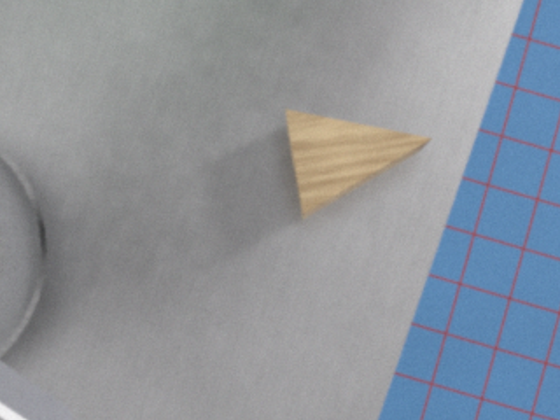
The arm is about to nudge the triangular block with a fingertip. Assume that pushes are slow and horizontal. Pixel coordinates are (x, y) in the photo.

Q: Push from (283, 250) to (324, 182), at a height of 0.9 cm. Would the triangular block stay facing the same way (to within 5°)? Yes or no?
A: Yes
